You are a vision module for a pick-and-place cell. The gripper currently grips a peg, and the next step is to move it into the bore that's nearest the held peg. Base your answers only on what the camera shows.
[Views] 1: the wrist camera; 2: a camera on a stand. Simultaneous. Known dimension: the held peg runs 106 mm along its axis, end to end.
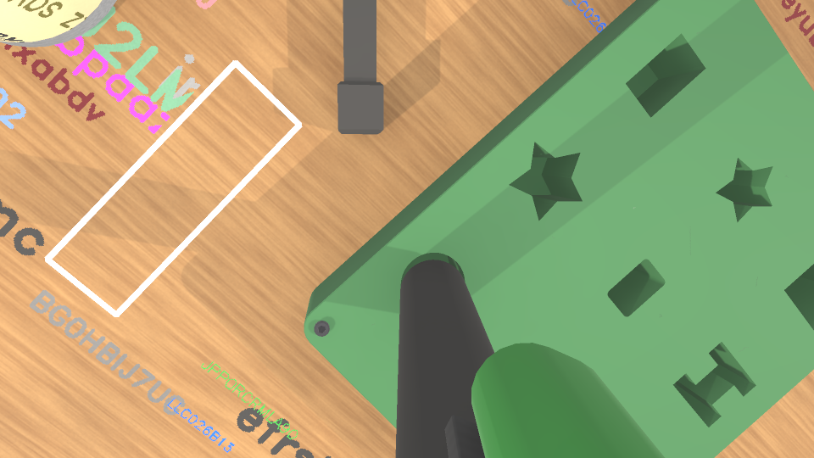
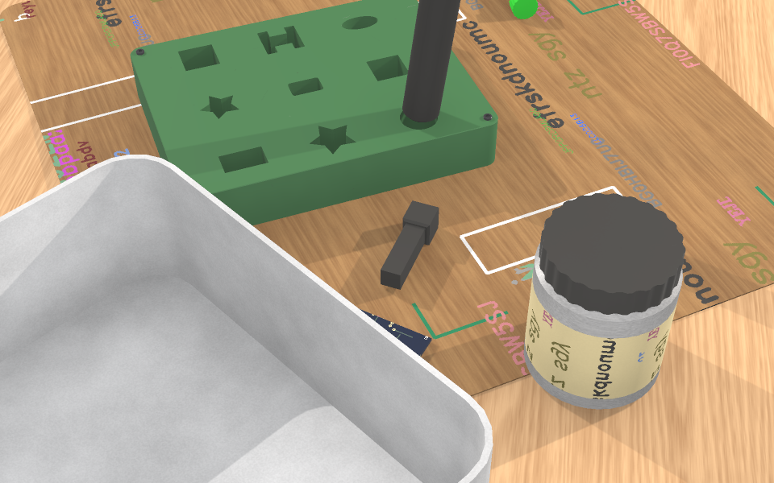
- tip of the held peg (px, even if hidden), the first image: (432, 290)
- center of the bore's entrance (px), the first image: (433, 284)
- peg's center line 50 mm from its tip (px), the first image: (447, 366)
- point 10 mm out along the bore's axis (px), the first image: (439, 294)
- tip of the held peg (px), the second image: (420, 112)
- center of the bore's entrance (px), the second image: (418, 117)
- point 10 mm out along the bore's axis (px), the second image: (419, 101)
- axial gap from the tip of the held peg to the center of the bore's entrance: 2.4 mm
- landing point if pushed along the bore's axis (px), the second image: (420, 116)
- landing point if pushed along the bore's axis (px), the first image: (431, 287)

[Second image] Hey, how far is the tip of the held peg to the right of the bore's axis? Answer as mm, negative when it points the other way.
+0.8

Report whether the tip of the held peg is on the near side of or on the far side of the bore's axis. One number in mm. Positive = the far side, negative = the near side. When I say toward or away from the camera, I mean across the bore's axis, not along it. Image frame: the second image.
+0.7

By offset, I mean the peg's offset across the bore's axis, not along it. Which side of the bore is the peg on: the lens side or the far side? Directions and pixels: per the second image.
the far side

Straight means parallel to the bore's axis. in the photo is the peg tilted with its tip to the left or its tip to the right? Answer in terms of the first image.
right
